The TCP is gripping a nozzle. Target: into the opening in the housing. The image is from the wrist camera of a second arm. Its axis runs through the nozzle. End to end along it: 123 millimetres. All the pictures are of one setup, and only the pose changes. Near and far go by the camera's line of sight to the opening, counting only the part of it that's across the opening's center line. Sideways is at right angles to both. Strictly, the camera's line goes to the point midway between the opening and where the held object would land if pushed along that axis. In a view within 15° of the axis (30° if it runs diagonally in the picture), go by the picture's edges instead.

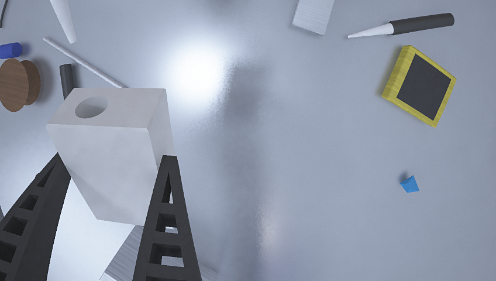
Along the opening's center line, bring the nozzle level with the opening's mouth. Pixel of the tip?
(91, 106)
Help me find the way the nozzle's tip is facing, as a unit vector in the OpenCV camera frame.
[0.07, 0.71, 0.70]

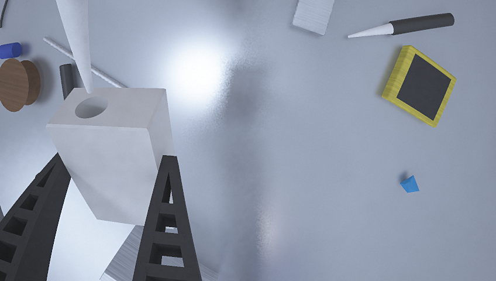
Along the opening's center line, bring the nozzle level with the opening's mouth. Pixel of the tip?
(93, 101)
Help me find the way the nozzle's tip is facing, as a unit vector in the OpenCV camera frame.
[-0.22, 0.57, 0.79]

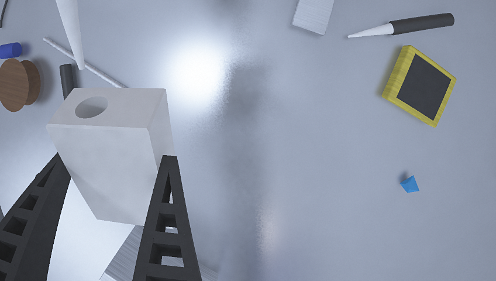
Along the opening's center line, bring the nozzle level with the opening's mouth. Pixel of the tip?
(88, 91)
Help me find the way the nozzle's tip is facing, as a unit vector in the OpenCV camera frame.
[-0.06, 0.72, 0.69]

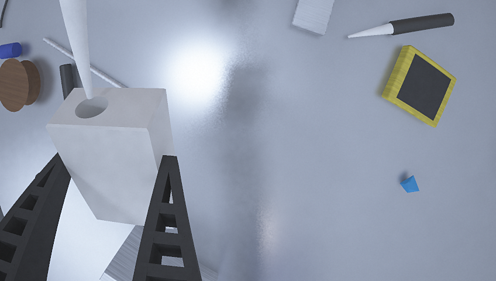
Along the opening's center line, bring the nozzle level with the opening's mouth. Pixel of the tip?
(92, 103)
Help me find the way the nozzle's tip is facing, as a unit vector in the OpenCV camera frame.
[-0.04, 0.81, 0.59]

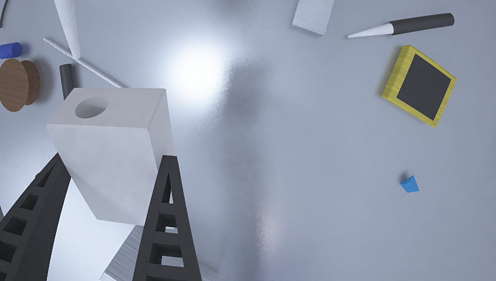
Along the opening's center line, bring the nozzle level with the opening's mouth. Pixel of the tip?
(91, 106)
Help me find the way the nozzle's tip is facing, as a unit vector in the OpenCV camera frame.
[-0.06, 0.72, 0.69]

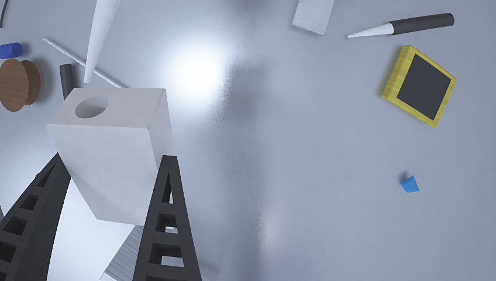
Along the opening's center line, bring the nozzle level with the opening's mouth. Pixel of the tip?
(91, 97)
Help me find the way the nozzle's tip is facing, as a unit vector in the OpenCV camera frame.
[-0.40, 0.82, 0.40]

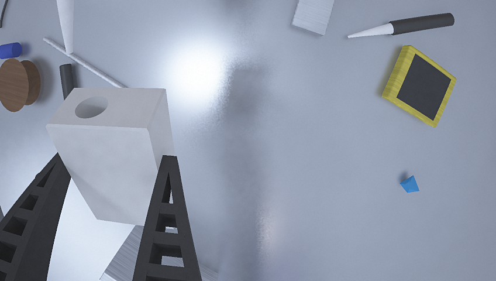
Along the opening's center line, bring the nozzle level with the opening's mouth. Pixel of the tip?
(83, 98)
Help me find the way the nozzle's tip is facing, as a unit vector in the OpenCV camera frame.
[-0.20, 0.72, 0.66]

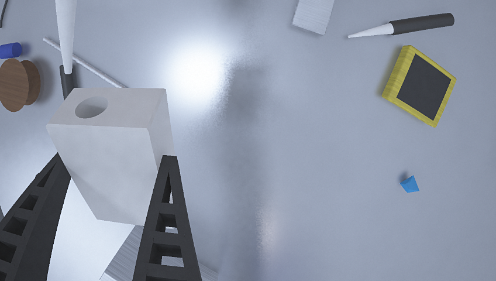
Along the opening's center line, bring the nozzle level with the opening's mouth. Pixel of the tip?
(82, 115)
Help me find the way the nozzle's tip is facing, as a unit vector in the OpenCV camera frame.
[-0.22, 0.79, 0.58]
